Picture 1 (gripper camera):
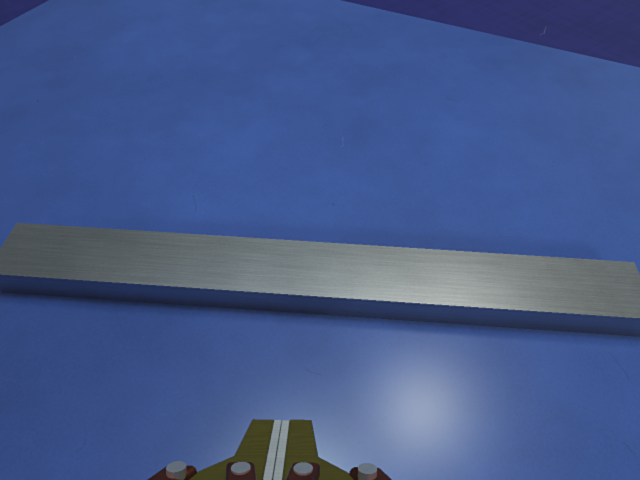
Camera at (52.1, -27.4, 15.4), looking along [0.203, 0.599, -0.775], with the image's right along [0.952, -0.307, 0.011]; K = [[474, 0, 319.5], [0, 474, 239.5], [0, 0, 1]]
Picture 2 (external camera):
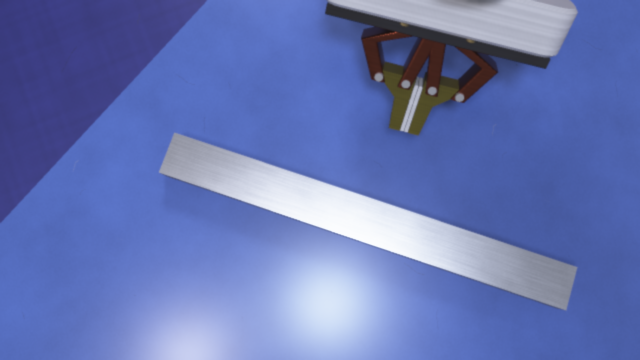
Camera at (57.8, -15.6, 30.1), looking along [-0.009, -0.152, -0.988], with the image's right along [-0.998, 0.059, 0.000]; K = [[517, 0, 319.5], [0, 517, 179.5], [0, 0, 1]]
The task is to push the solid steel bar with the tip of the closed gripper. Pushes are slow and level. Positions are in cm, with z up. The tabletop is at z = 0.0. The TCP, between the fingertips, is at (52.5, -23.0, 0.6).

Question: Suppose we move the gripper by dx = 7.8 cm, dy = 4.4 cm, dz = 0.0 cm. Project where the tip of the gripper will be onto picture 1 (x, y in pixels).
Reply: (446, 263)

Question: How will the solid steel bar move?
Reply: It slides, and turns counterclockwise by about 10° (seen from above).

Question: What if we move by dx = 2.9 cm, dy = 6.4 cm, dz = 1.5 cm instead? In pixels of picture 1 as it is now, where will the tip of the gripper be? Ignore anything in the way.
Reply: (310, 231)
